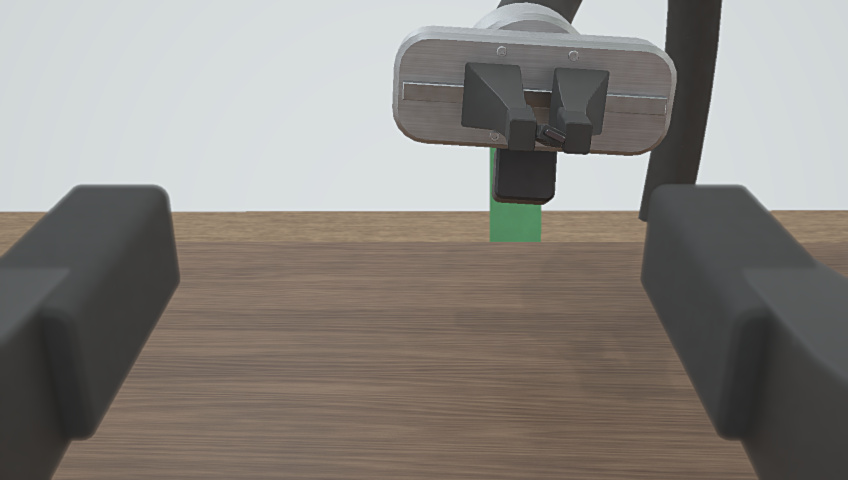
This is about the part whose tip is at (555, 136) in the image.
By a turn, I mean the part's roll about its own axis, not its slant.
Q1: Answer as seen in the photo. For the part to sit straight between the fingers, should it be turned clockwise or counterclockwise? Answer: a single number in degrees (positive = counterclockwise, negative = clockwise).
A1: 23
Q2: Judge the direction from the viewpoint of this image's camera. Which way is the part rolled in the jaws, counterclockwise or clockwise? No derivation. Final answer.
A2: Clockwise
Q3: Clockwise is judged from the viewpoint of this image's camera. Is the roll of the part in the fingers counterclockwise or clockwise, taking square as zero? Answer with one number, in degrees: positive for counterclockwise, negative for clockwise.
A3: -23
